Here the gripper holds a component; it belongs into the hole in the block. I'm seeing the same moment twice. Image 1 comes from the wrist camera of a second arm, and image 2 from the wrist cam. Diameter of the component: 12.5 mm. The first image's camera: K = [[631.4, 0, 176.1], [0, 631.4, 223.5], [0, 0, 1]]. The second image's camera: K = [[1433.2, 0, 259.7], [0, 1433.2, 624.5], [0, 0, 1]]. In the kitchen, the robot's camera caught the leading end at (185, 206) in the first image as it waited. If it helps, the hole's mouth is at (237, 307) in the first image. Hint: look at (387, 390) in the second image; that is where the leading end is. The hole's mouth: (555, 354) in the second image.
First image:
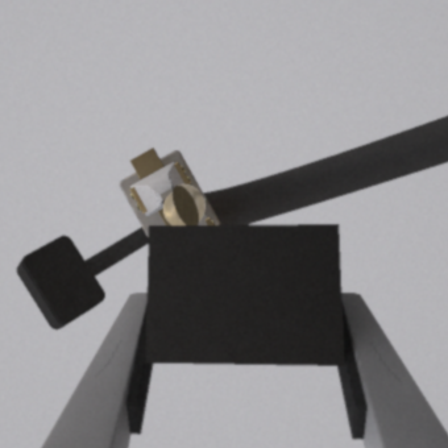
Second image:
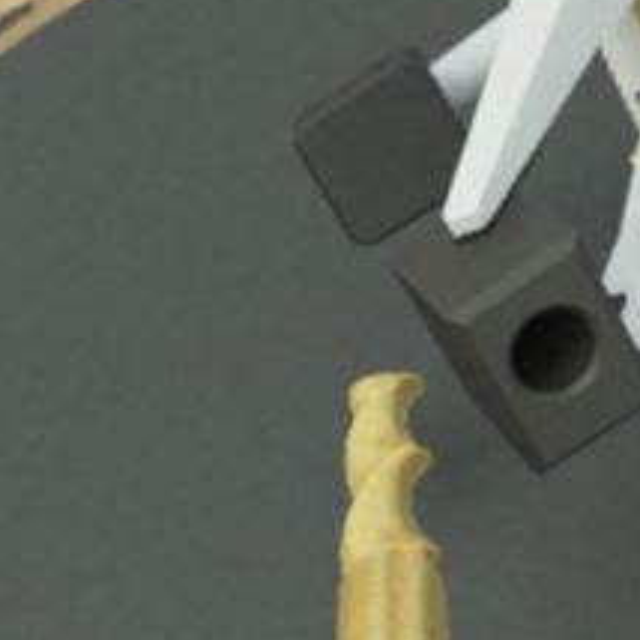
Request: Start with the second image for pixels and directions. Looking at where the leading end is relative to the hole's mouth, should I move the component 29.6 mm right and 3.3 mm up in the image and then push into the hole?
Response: Not yet. Swing the component's back end 13 degrees right, pivoting on its leading end. Then make that move, and slide it straight in.
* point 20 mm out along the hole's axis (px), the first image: (238, 312)
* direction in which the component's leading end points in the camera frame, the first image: [0.01, 0.01, -1.00]
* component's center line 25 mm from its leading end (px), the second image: (388, 447)
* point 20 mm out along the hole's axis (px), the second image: (599, 393)
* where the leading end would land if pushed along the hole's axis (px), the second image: (381, 382)
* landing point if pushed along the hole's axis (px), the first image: (184, 203)

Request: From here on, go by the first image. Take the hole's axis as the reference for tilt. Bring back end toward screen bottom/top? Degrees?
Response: Toward screen bottom, 12°

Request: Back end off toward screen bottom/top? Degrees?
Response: Toward screen top, 12°
